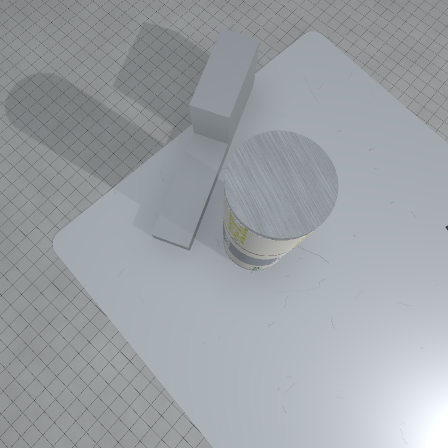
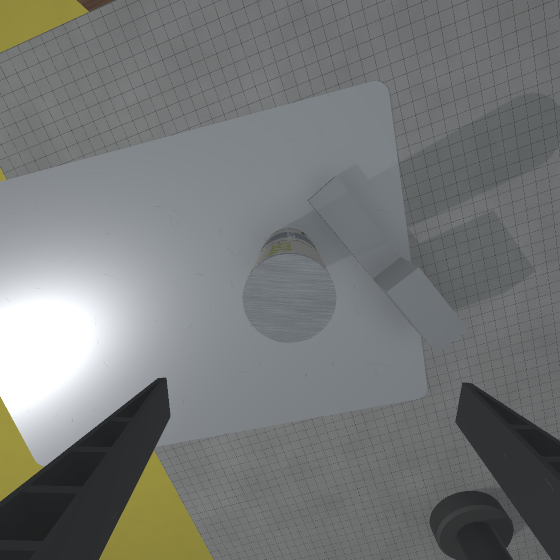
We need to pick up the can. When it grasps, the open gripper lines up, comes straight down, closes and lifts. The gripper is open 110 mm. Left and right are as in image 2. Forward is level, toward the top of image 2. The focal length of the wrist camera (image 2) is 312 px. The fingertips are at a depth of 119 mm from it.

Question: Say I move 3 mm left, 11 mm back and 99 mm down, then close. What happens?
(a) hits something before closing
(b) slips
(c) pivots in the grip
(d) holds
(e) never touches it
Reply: b

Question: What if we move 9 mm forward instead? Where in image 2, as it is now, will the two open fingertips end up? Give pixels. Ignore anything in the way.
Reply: [166, 377] and [462, 382]

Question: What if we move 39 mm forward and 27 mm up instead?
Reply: [117, 335] and [536, 340]

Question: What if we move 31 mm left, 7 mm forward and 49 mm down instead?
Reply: [142, 327] and [350, 329]
